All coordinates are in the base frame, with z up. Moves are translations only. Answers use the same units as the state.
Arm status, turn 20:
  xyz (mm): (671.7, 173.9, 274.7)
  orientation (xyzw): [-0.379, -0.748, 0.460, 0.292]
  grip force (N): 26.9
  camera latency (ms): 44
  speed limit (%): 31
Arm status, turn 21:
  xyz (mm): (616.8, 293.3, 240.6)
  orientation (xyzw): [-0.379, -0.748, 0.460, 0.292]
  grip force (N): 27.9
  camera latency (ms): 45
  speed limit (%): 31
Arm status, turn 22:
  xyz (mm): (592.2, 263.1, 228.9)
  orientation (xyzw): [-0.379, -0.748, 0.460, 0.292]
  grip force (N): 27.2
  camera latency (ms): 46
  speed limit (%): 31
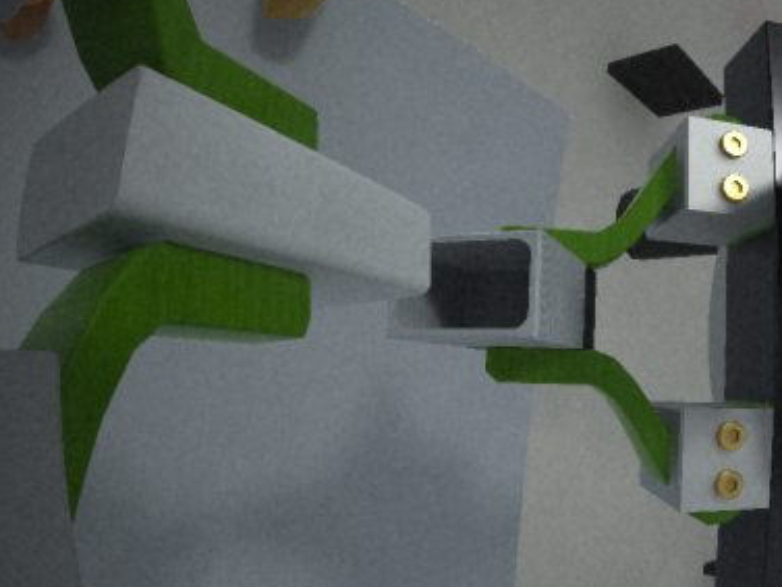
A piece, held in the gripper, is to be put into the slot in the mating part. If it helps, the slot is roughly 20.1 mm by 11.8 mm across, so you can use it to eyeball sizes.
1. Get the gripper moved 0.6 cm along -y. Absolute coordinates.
(592.2, 257.1, 228.9)
